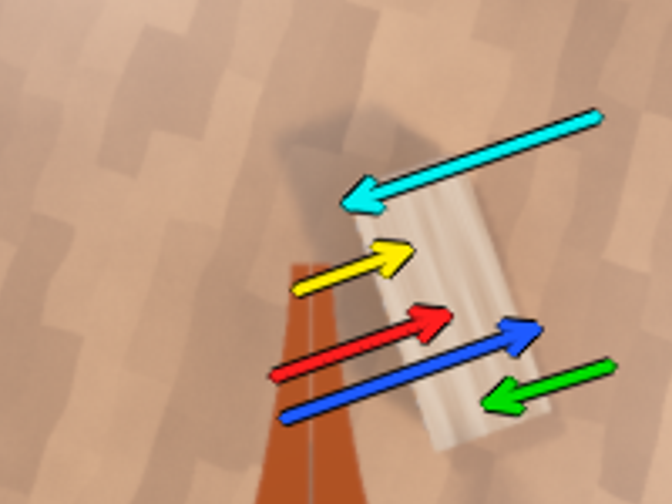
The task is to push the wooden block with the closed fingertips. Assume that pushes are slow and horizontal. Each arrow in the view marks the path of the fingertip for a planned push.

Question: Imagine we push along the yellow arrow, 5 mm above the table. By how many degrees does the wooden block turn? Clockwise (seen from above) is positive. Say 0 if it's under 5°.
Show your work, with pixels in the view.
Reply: The push goes from (298, 289) to (406, 250).
In the view, it goes mostly right.
The center of mass is at (442, 293). Projected to the push's height, it's at (438, 290).
The push's line passes above the center of mass.
Pushing right, above the center of mass, turns it clockwise.
Answer: 18
